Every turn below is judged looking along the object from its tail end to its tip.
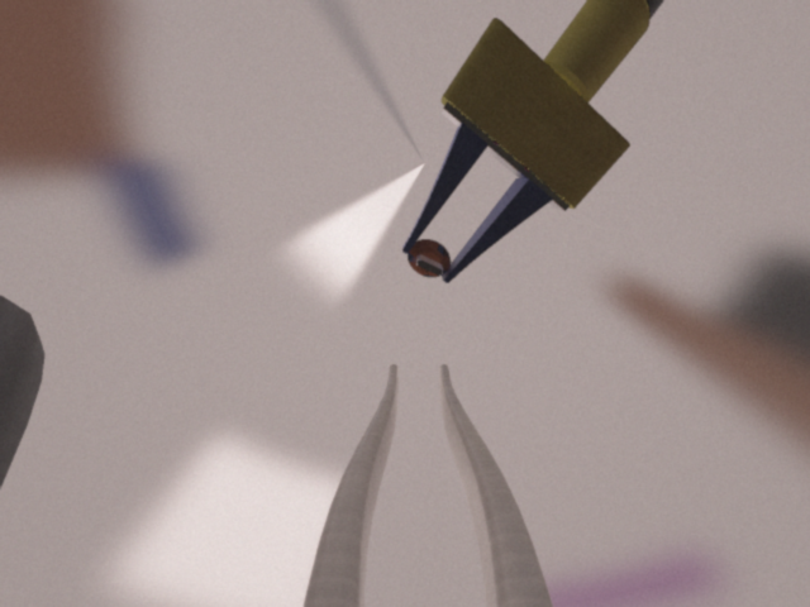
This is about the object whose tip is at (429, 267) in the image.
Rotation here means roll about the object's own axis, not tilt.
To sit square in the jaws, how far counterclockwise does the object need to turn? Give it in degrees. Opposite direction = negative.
10
